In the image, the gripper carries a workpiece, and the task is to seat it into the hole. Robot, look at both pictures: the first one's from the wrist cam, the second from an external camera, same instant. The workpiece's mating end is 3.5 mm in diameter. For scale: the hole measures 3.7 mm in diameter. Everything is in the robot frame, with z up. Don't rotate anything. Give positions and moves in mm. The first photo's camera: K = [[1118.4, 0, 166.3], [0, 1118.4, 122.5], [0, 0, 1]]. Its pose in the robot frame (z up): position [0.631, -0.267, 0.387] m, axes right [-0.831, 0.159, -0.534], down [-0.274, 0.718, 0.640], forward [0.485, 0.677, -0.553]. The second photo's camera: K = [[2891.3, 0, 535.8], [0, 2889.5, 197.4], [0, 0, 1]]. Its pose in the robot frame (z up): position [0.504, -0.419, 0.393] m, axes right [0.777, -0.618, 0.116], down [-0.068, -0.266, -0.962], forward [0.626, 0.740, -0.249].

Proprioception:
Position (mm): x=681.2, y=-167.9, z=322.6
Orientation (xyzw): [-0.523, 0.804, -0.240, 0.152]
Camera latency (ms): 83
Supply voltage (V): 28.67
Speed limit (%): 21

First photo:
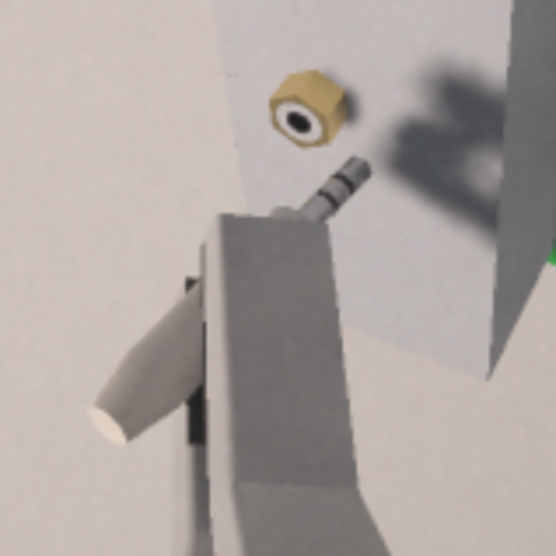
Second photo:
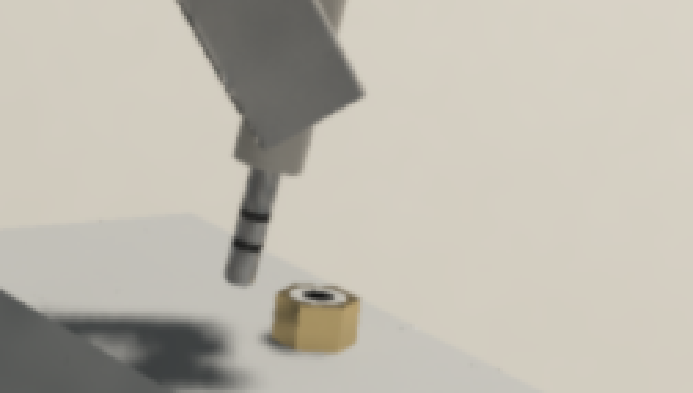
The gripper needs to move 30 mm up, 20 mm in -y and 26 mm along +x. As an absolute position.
x=707.2, y=-187.9, z=352.6
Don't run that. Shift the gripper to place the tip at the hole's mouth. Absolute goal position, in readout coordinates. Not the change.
x=690.7, y=-170.2, z=320.9
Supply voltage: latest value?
28.67 V
